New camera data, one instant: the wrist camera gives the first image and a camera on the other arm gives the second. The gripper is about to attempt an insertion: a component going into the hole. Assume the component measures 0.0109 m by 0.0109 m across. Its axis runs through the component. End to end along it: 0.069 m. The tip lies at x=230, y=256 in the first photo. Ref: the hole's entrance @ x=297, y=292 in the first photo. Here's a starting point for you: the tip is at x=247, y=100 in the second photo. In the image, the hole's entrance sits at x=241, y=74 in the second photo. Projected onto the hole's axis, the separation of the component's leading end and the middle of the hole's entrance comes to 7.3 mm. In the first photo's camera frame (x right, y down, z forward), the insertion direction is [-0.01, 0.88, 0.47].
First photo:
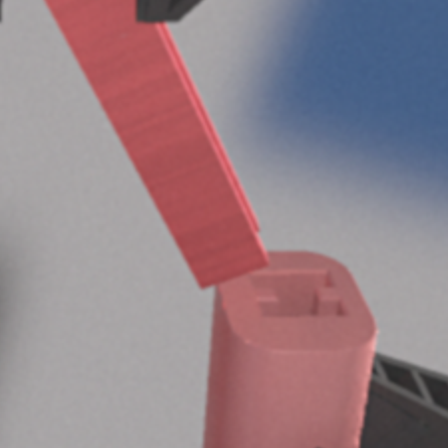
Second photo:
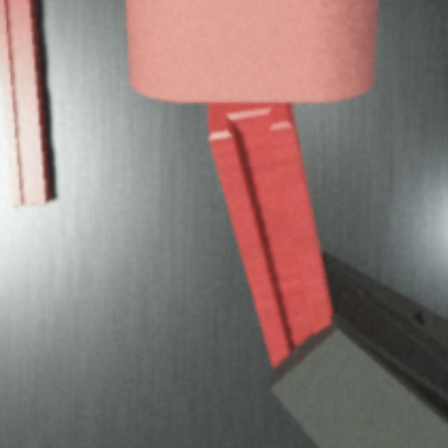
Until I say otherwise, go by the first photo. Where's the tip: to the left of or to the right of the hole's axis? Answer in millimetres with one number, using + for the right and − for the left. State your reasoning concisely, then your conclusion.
Tip at x=230, y=256, hole at x=297, y=292
Gap along the axis ≈ 7.3 mm
Pushed straight in, it lands at x=227, y=295
Its miss has a component of 69.1 px to the left
Scale that way ≈ 6.45 px/mm
Offset = 69.1 / 6.45 = 10.7 mm
=> -10.7
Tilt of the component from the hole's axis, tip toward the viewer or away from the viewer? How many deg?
Away, 16°
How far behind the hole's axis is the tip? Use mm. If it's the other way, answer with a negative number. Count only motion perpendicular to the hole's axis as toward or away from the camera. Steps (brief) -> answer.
The first photo: tip at x=230, y=256, hole at x=297, y=292
The second photo: tip at x=247, y=100, hole at x=241, y=74
Let g be the gap along the axis, d the offset away from the first photo's camera, and s the offset to the right in the first photo
s ≈ -10.7 mm
In the first photo it looks 4.1 mm out along the axis: 0.84 g + 0.54 d + 0.02 s = 4.1
In the second photo it looks 0.8 mm across the axis (right is positive): -0.97 d + 0.23 s = 0.8
Solving: g = 7.3 mm, d = -3.4 mm
=> -3.4
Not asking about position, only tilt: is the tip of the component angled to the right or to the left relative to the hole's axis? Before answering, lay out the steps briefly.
Tip at x=230, y=256
30 mm back along its center line: x=156, y=109
If it were straight, that would be at x=245, y=73
The difference has a component of 82.0 px to the left
At about 7.26 px/mm, that's 82.0 / 7.26 = 11.3 mm
Its rear end leans asin(11.3 / 30) = 22° that way, so its tip points to the right
=> Right
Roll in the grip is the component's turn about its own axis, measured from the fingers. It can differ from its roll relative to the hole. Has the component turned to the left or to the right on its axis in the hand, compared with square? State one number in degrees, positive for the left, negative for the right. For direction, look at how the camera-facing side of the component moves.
-2
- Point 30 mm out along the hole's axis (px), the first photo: x=318, y=118
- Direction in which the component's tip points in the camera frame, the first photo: [0.41, 0.70, 0.58]
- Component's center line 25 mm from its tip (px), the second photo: x=275, y=218
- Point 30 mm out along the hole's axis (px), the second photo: x=242, y=293
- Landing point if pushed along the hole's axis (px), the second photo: x=247, y=47
